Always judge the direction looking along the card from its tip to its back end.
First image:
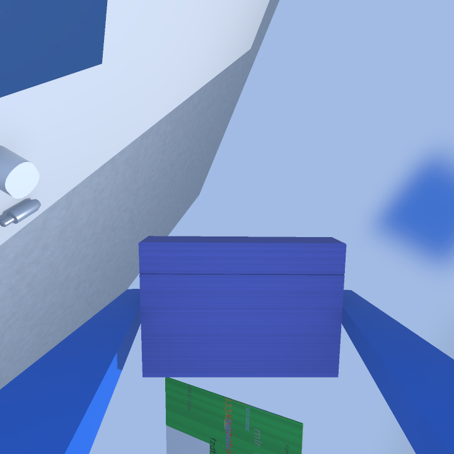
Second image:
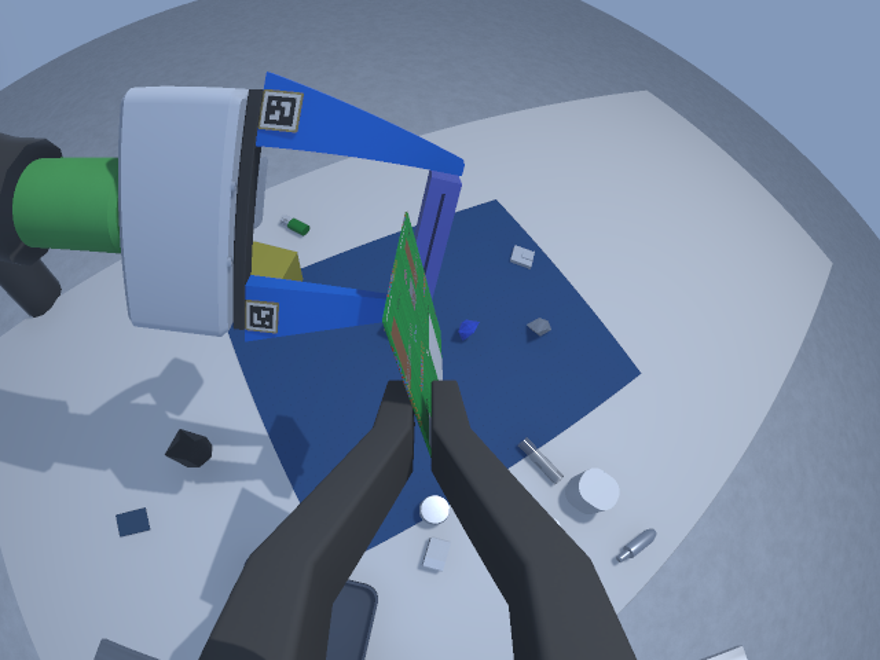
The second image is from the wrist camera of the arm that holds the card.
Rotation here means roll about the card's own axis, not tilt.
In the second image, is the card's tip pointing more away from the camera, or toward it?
Away
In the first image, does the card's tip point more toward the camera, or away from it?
Toward
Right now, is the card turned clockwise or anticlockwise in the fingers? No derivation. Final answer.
Clockwise
